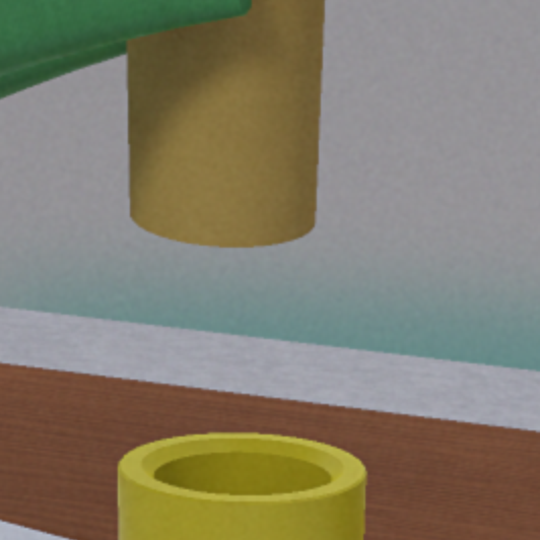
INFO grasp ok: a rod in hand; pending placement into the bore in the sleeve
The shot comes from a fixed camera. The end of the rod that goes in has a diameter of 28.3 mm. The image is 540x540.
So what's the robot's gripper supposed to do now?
Swing the rod's back end 11° away from the viewer, pivoting on its leading end. Move the rod 4 mm to the right and 5 mm away from the viewer. Then slide it straight in.

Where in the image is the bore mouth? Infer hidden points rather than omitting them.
(243, 465)

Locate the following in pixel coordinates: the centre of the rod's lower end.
(223, 216)

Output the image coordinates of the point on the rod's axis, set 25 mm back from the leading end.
(225, 50)

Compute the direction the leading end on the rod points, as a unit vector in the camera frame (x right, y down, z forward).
[-0.10, 0.86, 0.50]

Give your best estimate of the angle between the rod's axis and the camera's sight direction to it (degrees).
72°

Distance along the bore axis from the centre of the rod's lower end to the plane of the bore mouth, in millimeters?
41 mm

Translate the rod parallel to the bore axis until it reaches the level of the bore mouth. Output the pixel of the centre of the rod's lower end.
(221, 472)

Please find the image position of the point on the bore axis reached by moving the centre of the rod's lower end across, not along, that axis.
(247, 213)
